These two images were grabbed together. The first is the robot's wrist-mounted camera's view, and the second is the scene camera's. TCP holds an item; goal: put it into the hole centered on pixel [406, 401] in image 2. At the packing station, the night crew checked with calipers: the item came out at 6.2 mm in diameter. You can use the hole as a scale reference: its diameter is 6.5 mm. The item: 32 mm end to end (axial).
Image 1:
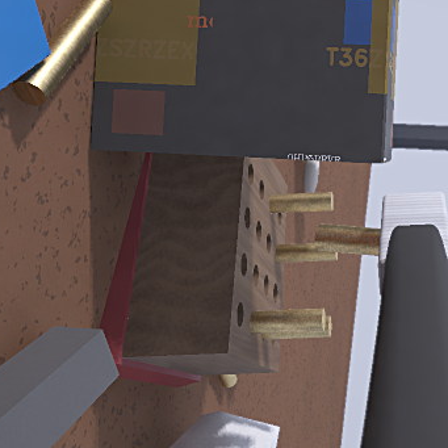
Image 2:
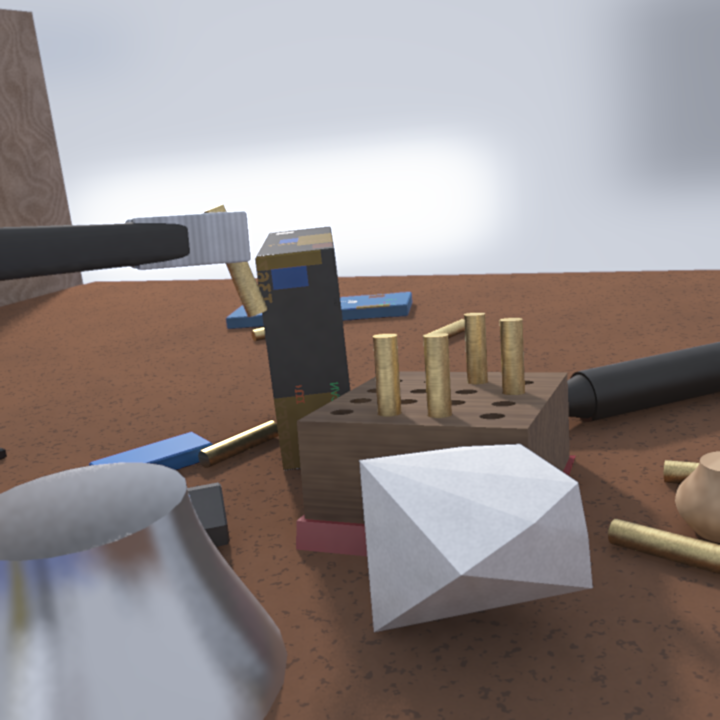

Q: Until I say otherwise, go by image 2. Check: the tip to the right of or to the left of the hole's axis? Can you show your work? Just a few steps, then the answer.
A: Tip at x=257, y=312, hole at x=406, y=401
Gap along the axis ≈ 25.8 mm
Pushed straight in, it lands at x=265, y=399
Its miss has a component of 140.4 px to the left
Scale that way ≈ 3.51 px/mm
Offset = 140.4 / 3.51 = 40.0 mm
So: Left
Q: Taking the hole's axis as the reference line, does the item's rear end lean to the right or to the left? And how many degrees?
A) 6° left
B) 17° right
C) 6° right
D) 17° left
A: D
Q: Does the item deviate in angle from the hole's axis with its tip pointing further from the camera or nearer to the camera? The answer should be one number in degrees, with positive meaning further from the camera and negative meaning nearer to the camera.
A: 5
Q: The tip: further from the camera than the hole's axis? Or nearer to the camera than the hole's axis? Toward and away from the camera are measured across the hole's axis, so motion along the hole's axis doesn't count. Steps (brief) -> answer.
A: Image 2: tip at x=257, y=312, hole at x=406, y=401
Image 1: tip at x=320, y=236, hole at x=255, y=275
Let g be the gap along the axis, d the offset away from image 2's camera, and s the offset to the right in image 2
s ≈ -40.0 mm
In image 2 it looks 28.0 mm out along the axis: 0.98 g + 0.22 d + 0.02 s = 28.0
In image 1 it looks -8.2 mm across the axis (down is positive): -0.98 d - 0.2 s = -8.2
Solving: g = 25.7 mm, d = 16.5 mm
So: Further
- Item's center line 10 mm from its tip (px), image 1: x=360, y=240
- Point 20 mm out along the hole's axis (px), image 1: x=322, y=272
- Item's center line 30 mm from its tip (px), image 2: x=216, y=214
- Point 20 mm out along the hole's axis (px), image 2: x=401, y=330
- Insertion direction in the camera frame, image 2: [0.07, 0.99, 0.16]
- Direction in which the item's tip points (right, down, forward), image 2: [0.36, 0.90, 0.24]
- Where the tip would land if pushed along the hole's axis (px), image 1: x=210, y=241
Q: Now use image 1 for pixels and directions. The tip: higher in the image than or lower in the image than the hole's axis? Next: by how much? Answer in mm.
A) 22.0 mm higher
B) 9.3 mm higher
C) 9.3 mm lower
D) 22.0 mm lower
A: B
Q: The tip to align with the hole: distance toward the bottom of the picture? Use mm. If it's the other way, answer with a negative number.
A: 9.3
